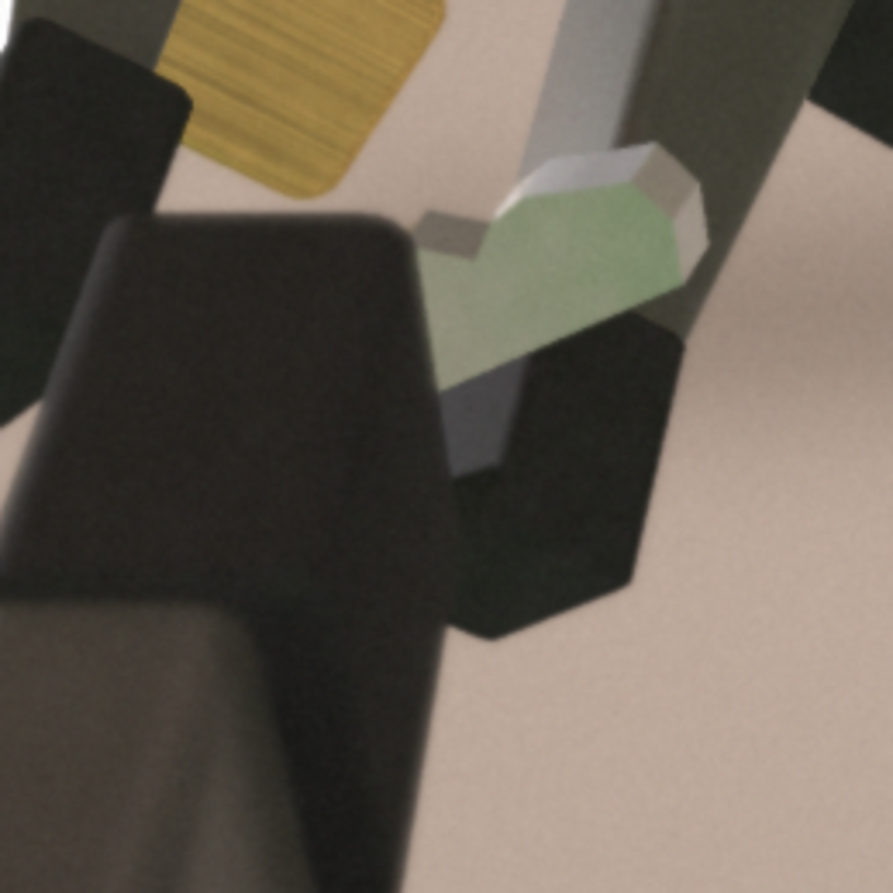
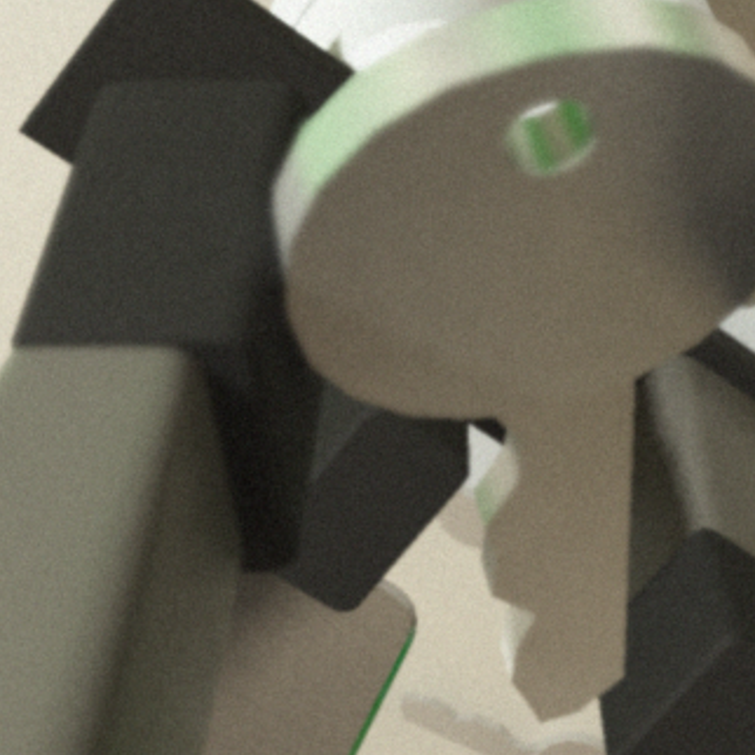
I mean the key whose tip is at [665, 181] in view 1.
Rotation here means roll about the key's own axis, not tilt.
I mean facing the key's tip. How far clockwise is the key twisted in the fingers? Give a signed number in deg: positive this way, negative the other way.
17

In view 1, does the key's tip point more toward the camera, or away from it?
Toward
